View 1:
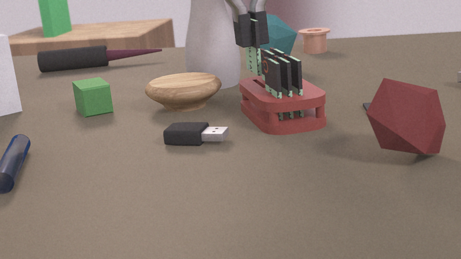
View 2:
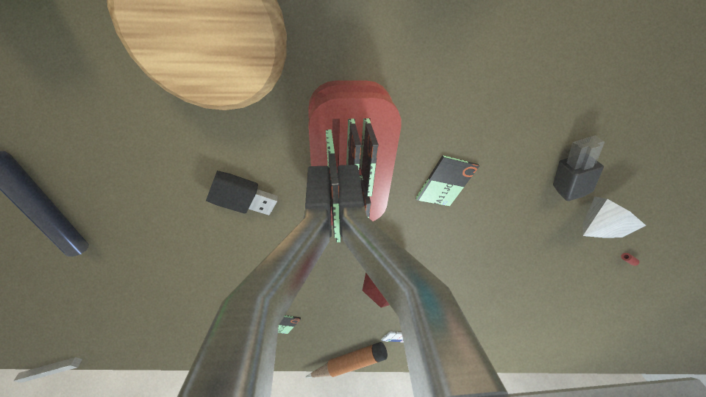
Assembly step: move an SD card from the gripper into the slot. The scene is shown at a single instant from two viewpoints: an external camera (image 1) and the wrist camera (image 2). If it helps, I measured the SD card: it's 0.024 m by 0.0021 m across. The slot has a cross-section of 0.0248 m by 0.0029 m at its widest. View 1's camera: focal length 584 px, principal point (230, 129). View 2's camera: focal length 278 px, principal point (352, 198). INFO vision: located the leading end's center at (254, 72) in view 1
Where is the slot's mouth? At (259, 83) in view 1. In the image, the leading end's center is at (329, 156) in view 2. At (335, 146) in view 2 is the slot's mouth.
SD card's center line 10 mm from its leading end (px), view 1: (253, 55)
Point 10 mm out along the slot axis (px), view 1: (258, 67)
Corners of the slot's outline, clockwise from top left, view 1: (252, 79), (256, 79), (267, 87), (263, 88)
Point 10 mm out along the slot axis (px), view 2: (337, 159)
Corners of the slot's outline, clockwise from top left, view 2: (332, 118), (339, 118), (338, 169), (332, 170)
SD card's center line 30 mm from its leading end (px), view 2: (335, 209)
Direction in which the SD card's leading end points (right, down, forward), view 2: [-0.13, -0.67, 0.73]
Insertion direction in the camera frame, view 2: [-0.12, -0.67, 0.73]
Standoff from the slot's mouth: 8 mm
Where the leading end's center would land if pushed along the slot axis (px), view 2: (328, 146)
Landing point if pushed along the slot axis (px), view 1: (254, 84)

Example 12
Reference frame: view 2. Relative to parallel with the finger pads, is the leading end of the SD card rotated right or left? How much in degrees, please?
Left, 3°

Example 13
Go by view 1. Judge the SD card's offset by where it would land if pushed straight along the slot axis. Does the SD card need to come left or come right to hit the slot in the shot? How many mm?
Right, 3 mm

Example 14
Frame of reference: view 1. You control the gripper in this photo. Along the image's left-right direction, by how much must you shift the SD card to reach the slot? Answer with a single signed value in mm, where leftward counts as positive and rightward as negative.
-3 mm
